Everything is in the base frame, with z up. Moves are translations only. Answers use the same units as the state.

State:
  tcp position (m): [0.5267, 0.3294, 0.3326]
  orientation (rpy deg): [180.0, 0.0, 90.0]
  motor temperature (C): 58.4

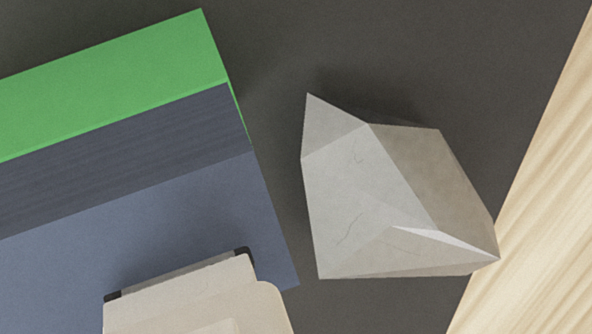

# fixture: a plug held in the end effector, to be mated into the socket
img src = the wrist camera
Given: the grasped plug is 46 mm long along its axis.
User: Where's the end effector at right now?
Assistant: [0.5267, 0.3294, 0.3326]

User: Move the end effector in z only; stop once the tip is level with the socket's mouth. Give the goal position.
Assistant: [0.5267, 0.3294, 0.3312]
